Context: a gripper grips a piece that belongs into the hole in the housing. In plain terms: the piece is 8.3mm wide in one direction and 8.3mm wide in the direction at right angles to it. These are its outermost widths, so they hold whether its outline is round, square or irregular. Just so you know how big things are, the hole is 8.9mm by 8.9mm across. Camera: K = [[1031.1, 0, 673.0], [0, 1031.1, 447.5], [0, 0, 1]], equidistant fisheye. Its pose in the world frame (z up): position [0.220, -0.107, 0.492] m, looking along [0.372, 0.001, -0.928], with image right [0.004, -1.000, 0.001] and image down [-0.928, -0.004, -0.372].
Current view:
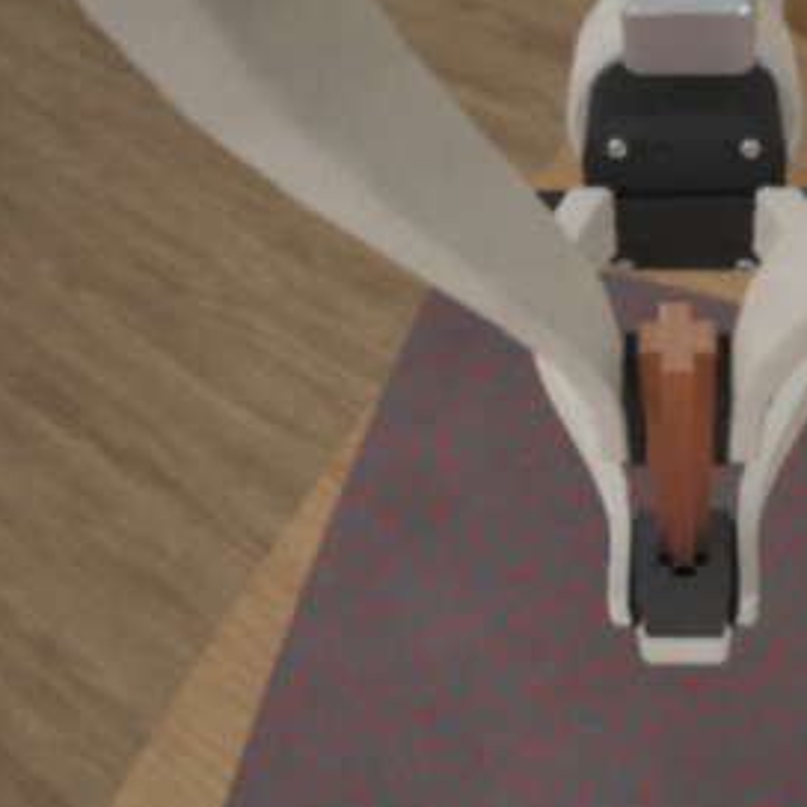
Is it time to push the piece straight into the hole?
Yes. It's lined up and straight, so slide it straight in.

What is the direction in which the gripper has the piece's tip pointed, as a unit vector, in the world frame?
[0.00, -0.02, -1.00]

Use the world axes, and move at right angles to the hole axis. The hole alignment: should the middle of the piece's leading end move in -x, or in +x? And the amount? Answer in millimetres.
0.0 mm

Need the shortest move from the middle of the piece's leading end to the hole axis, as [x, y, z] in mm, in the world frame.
[0.0, 0.0, 0.0]

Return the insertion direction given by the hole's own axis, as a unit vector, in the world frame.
[0.00, -0.02, -1.00]

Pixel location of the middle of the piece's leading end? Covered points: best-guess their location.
(683, 544)

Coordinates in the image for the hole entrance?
(683, 552)

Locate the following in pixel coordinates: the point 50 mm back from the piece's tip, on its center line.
(679, 434)

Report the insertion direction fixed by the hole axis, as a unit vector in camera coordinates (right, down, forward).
[0.02, 0.37, 0.93]

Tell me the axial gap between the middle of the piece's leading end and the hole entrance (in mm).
5.2 mm

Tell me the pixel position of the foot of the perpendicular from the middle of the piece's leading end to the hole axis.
(683, 544)

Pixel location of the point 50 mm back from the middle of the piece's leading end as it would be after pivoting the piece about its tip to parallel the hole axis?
(679, 434)

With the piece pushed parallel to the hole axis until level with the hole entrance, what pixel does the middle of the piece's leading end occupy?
(683, 552)
